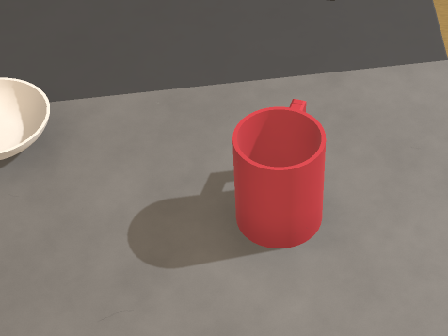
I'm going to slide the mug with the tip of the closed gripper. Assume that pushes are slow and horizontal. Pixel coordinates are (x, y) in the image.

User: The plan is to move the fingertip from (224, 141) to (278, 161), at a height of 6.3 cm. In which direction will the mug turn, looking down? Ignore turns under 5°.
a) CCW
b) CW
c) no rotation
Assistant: a
